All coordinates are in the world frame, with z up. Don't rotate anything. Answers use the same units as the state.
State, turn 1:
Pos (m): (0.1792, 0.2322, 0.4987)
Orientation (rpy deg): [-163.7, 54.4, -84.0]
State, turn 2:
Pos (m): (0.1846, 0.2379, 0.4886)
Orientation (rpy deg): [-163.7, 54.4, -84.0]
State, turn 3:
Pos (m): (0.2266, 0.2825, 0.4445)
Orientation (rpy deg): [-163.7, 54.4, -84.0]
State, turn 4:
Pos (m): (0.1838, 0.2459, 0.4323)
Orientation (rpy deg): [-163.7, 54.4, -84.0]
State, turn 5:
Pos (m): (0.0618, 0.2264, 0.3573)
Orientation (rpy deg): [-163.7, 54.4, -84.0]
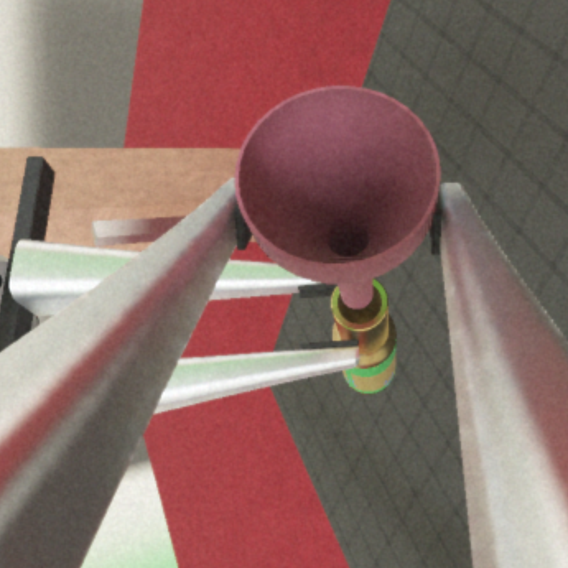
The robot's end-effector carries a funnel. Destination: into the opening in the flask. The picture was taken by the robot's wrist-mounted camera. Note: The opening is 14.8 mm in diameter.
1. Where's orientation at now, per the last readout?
[-163.7, 54.4, -84.0]
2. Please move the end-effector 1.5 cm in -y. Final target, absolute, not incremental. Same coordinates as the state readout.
(0.0618, 0.2114, 0.3573)
